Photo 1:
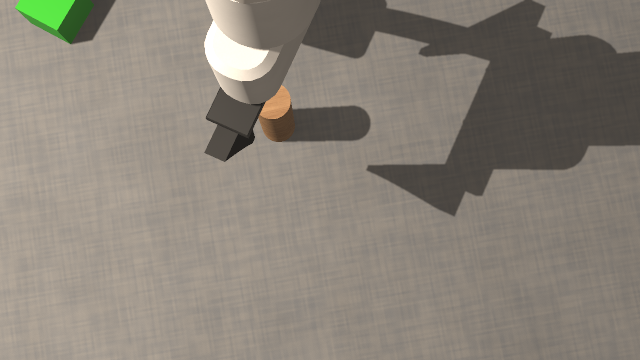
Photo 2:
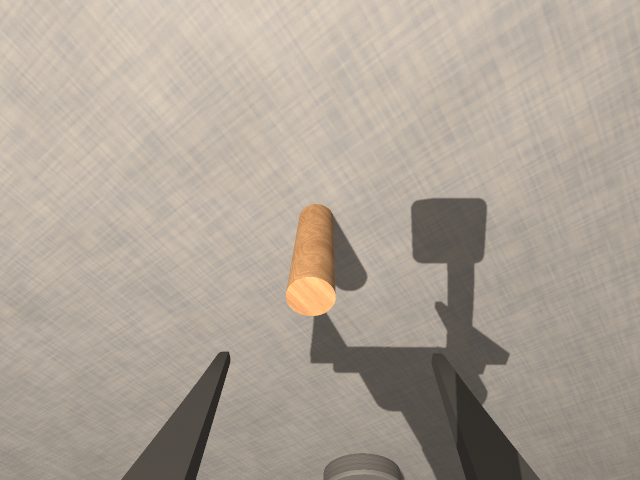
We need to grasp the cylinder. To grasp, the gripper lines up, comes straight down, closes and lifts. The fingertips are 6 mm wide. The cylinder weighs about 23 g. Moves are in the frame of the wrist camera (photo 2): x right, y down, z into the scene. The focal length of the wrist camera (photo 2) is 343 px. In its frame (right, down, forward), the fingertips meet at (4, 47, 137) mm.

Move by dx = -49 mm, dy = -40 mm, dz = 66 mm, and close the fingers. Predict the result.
A finger hits the cylinder on the way in.

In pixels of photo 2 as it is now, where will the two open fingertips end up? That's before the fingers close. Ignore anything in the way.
(176, 251) and (312, 251)

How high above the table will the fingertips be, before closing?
41 mm
